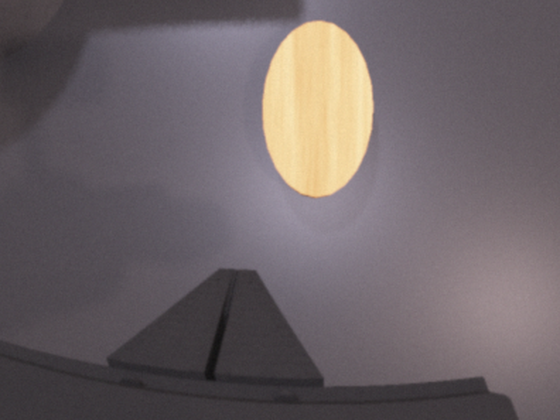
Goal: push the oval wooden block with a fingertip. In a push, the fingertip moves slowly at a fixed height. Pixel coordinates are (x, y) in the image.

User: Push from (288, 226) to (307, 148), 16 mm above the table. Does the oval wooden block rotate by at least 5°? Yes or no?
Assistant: No

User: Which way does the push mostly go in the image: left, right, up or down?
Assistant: up
